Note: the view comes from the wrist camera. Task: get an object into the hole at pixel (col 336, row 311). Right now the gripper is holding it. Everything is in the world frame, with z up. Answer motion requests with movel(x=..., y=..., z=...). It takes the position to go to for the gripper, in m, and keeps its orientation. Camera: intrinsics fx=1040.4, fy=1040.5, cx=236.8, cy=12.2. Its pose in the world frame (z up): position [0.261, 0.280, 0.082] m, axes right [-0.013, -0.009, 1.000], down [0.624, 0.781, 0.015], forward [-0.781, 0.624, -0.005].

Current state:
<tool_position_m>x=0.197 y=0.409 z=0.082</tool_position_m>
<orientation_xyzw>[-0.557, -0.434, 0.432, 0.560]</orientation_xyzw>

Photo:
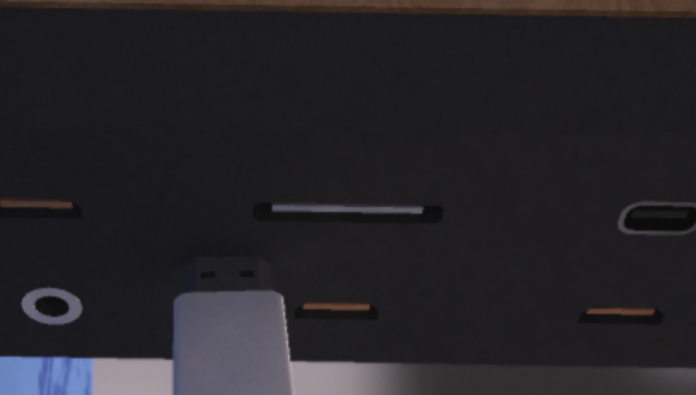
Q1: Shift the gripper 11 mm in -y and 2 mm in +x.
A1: movel(x=0.199, y=0.398, z=0.082)
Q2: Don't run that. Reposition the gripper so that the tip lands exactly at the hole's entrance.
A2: movel(x=0.195, y=0.423, z=0.101)
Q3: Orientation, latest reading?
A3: [-0.557, -0.434, 0.432, 0.560]
